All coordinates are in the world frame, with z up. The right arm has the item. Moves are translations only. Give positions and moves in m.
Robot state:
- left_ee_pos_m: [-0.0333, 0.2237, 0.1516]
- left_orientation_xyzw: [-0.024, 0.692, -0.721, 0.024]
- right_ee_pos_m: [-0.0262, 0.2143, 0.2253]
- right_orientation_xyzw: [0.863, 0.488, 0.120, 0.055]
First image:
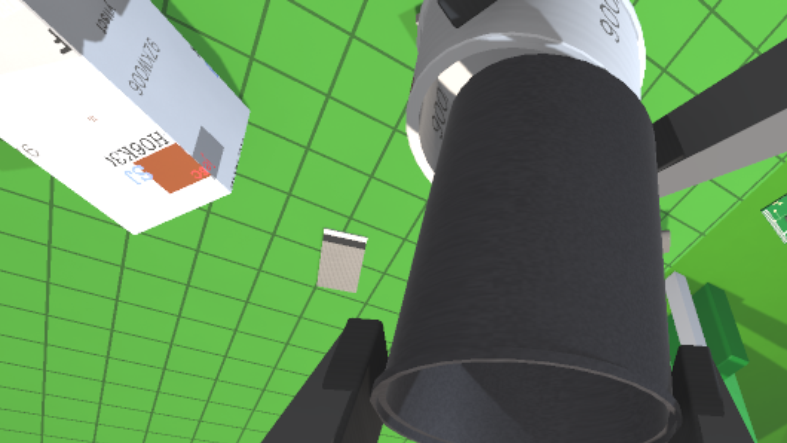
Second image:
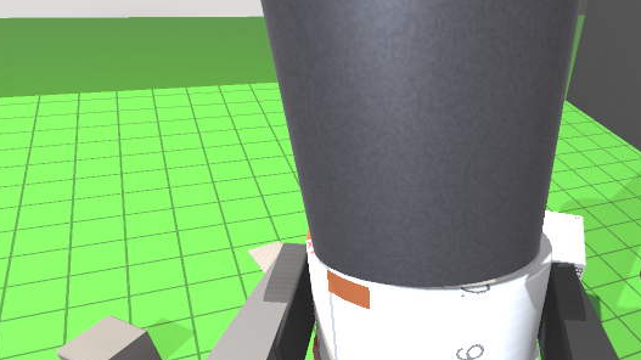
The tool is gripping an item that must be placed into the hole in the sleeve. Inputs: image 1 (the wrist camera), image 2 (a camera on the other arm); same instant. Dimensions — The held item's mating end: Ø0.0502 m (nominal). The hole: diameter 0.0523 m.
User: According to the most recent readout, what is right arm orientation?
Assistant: [0.863, 0.488, 0.120, 0.055]
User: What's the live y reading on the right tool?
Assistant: 0.2143 m
